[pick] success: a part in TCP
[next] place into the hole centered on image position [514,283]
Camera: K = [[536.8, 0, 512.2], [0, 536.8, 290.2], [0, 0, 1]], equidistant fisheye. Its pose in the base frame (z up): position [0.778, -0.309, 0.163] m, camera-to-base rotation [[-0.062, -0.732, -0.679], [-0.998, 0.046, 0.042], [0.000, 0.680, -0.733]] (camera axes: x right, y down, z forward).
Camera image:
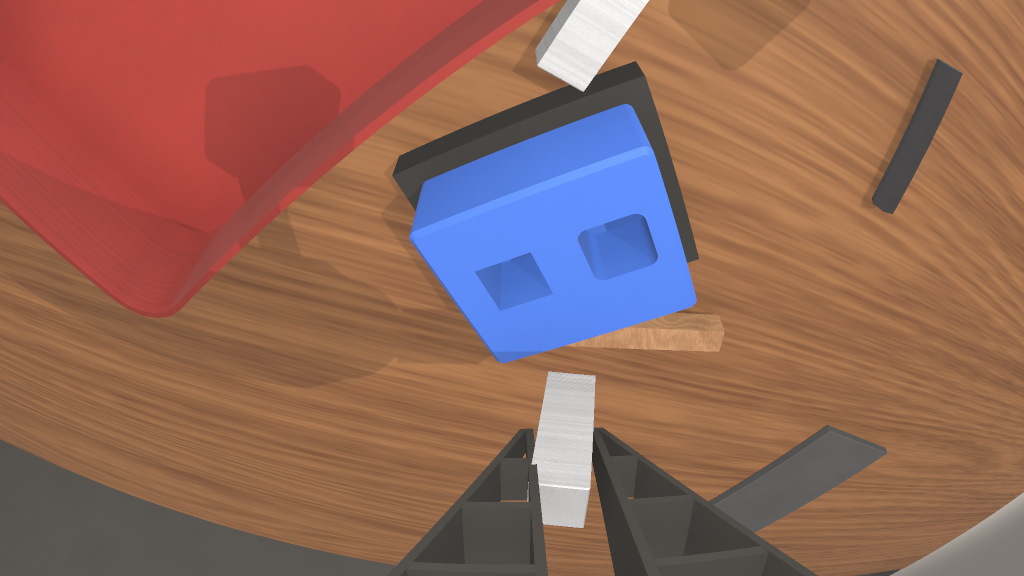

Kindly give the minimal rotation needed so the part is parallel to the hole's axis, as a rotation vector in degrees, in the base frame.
[8, -19, 0]

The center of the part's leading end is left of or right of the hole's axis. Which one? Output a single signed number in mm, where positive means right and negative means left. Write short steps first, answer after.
Tip at (570, 392), hole at (514, 283)
Gap along the axis ≈ 11.6 mm
Pushed straight in, it lands at (567, 366)
Its miss has a component of 48.3 px right
Scale that way ≈ 3.06 px/mm
Offset = 48.3 / 3.06 = 15.8 mm
Answer: 15.8

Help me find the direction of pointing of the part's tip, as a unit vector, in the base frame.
[-0.32, -0.13, -0.94]

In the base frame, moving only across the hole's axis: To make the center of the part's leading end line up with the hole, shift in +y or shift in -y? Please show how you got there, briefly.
Move right ≈ -15.8 mm, along [0.02, -1.00, 0.00]
Move away from the camera ≈ -41.0 mm, along [-1.00, -0.02, 0.00]
y: -15.8 × -1.0 + -41.0 × -0.02 = 16.6 mm
Answer: +y

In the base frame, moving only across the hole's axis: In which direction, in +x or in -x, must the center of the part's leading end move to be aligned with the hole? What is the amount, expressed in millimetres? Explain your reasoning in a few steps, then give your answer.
Move right ≈ -15.8 mm, along [0.02, -1.00, 0.00]
Move away from the camera ≈ -41.0 mm, along [-1.00, -0.02, 0.00]
x: -15.8 × 0.02 + -41.0 × -1.0 = 40.7 mm
Answer: 40.7 mm +x

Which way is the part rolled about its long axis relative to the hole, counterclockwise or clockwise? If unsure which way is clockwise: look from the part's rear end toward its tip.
Clockwise

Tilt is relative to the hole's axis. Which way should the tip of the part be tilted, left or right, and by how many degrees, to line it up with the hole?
Left, 7 degrees

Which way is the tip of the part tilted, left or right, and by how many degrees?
Right, 7 degrees

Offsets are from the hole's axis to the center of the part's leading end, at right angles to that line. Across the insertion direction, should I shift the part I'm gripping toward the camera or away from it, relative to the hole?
I should shift it toward the camera.

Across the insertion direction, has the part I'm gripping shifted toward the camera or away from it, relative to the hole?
It has shifted away from the camera.

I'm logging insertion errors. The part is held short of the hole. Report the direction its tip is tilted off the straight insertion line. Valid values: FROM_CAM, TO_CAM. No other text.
FROM_CAM

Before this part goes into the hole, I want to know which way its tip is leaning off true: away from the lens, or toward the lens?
Away from the lens

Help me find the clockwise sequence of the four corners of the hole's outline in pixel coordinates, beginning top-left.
(474, 271), (530, 252), (553, 294), (500, 310)

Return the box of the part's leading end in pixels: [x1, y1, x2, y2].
[545, 370, 595, 412]

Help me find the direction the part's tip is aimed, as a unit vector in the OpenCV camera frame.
[0.15, -0.41, 0.90]

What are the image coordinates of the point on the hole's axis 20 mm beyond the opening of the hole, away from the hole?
(514, 331)

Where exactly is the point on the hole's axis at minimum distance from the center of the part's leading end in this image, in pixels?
(514, 310)

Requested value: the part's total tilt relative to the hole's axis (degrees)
20

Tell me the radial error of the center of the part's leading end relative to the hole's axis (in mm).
43.9
